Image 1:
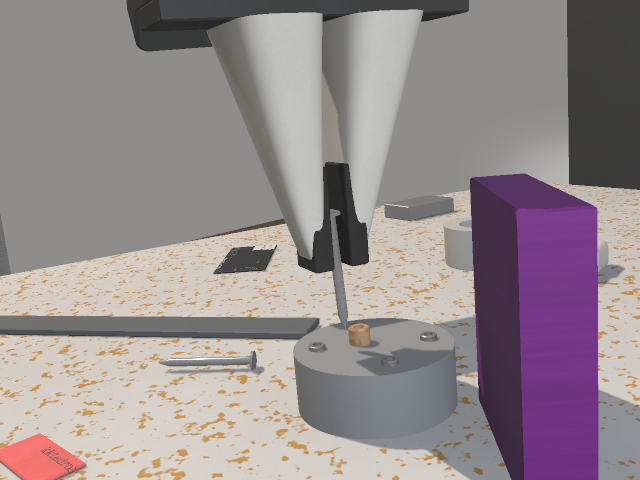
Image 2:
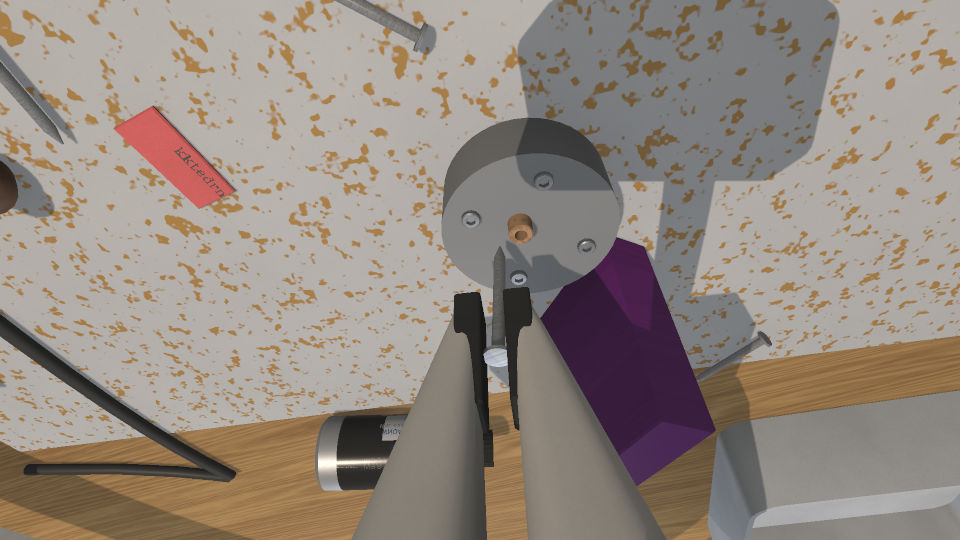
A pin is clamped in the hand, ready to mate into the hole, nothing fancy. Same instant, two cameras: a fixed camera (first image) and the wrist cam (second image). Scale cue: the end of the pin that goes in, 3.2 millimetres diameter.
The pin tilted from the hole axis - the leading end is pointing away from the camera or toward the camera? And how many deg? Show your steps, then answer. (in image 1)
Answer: Leading end at (345, 329)
30 mm back along its center line: (332, 236)
If it were straight, that would be at (337, 235)
The difference has a component of 0.6 px toward the camera
At about 0.65 px/mm, that's 0.6 / 0.65 = 0.9 mm
Its rear end leans asin(0.9 / 30) = 2° that way, so its leading end points away from the camera
Answer: away, 2 deg
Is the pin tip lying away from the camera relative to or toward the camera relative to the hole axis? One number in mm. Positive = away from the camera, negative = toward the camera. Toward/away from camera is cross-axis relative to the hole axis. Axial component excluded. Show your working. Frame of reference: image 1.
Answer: Image 1: leading end at (345, 329), hole at (358, 326)
Image 2: leading end at (500, 246), hole at (521, 235)
Let g be the gap along the axis, d the offset away from image 1's camera, and s the offset to the right in image 1
s ≈ -4.4 mm
In image 1 it looks -0.5 mm out along the axis: 0.95 g + 0.32 d = -0.5
In image 2 it looks 2.4 mm out along the axis: 0.64 g - 0.67 d + 0.38 s = 2.4
Solving: g = 1.2 mm, d = -5.0 mm
Answer: -5.0
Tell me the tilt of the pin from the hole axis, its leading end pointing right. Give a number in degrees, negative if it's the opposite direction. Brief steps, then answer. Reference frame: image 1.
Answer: Leading end at (345, 329)
30 mm back along its center line: (332, 236)
If it were straight, that would be at (337, 235)
The difference has a component of 4.8 px left
At about 3.3 px/mm, that's 4.8 / 3.3 = 1.5 mm
Its rear end leans asin(1.5 / 30) = 3° that way, so its leading end points right
Answer: 3
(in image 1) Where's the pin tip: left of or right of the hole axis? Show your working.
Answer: Leading end at (345, 329), hole at (358, 326)
Gap along the axis ≈ 1.1 mm
Pushed straight in, it lands at (345, 332)
Its miss has a component of 13.9 px left
Scale that way ≈ 3.17 px/mm
Offset = 13.9 / 3.17 = 4.4 mm
Answer: left
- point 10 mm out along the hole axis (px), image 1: (356, 296)
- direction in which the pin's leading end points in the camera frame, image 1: [0.13, 0.96, 0.23]
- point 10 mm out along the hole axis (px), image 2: (524, 259)
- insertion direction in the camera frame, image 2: [-0.02, -0.69, 0.73]
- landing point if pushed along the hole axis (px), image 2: (499, 244)
